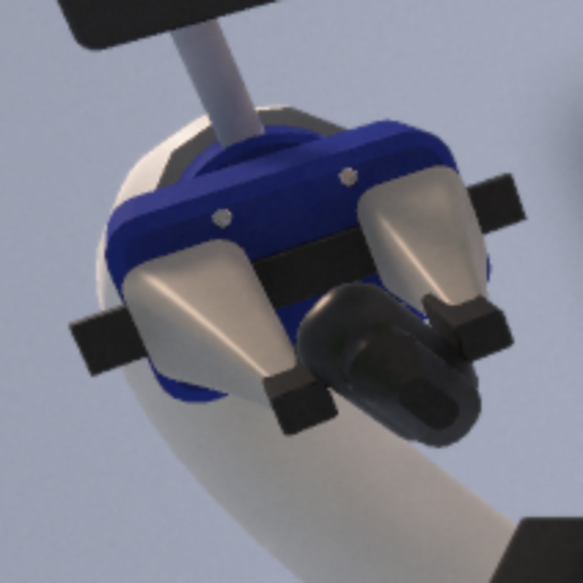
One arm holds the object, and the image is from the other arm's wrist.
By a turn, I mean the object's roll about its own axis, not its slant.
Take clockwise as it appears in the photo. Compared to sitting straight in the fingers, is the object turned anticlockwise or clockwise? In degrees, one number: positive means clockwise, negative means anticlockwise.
-28
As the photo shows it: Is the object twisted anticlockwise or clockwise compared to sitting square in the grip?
Anticlockwise
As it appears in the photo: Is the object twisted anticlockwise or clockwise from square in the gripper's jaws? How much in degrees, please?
28° anticlockwise
